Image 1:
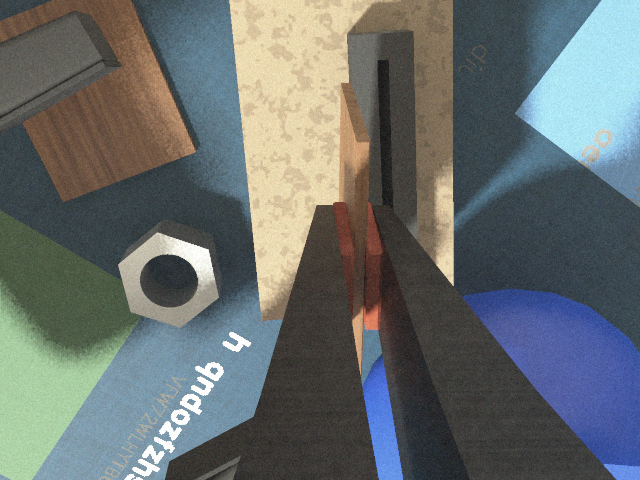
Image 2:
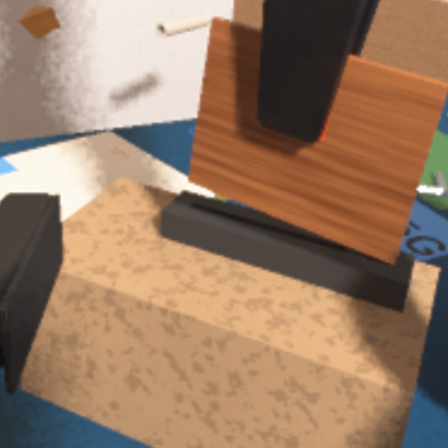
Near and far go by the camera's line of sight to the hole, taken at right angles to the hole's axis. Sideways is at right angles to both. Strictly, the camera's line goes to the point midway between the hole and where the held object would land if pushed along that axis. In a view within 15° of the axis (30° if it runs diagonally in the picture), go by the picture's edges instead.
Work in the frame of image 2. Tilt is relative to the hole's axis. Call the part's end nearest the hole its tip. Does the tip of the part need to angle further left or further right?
Further right
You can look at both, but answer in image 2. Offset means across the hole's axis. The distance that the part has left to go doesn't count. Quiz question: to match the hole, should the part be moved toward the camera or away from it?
Away from it
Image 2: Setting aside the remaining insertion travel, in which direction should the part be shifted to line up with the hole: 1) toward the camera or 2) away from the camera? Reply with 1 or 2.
2
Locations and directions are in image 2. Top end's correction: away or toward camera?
away
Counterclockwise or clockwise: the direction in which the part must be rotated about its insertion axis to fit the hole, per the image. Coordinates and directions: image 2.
counterclockwise
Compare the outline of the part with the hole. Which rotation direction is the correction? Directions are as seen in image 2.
Counterclockwise
